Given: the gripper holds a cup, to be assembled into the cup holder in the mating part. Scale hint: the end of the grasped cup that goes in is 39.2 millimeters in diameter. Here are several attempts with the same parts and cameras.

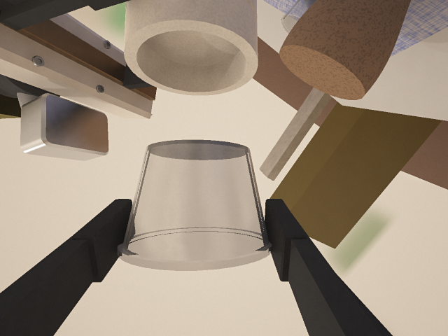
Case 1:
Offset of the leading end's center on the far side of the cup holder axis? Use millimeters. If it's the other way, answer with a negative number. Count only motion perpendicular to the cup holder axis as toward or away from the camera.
-3
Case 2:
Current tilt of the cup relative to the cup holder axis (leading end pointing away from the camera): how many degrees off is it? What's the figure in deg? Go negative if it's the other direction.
0.0
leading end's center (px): [199, 151]
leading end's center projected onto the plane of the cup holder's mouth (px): [200, 65]

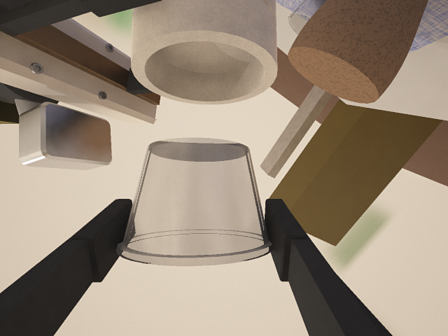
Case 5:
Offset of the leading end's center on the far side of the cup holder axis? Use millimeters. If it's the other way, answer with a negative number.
5
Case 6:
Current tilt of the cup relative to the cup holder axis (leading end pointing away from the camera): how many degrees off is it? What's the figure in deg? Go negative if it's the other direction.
3.2
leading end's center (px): [199, 151]
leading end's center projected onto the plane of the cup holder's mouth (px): [200, 85]

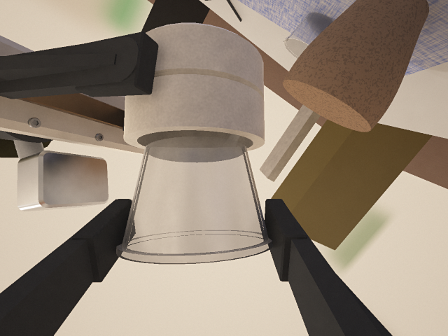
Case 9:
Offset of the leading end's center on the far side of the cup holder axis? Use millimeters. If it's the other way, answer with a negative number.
0
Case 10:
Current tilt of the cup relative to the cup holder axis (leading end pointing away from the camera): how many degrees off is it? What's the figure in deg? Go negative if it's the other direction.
4.1
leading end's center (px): [197, 151]
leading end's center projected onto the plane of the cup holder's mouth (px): [197, 144]

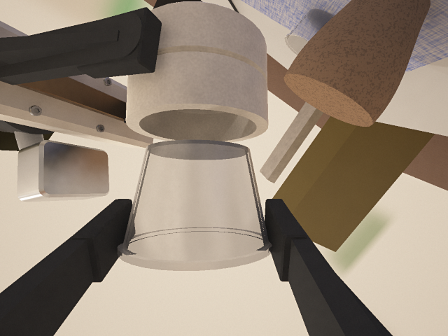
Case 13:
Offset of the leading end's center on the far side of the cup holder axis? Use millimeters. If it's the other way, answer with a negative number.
0
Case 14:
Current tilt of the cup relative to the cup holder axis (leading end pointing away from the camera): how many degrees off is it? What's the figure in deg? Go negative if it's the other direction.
0.0
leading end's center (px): [199, 151]
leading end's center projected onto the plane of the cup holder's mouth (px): [199, 129]

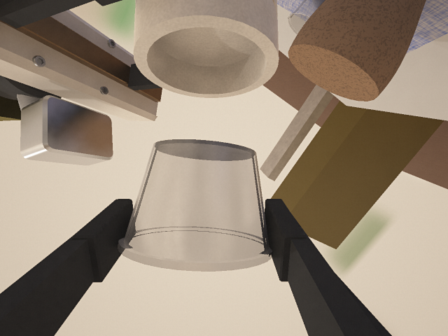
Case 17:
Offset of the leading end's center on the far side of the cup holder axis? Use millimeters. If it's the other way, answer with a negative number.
4
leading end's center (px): [205, 151]
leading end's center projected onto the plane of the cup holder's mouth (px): [206, 75]

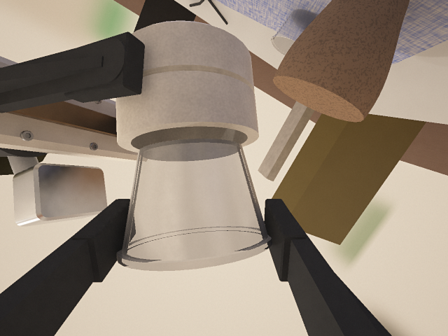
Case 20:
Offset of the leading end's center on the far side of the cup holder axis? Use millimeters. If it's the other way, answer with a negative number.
-1
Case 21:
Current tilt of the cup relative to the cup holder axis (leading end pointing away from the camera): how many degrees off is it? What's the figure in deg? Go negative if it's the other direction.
0.0
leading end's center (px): [192, 151]
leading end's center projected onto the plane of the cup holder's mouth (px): [191, 142]

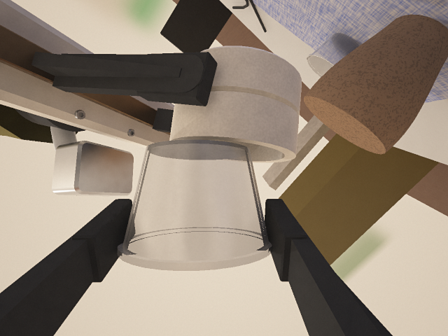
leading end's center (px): [199, 151]
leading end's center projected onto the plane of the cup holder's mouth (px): [200, 144]
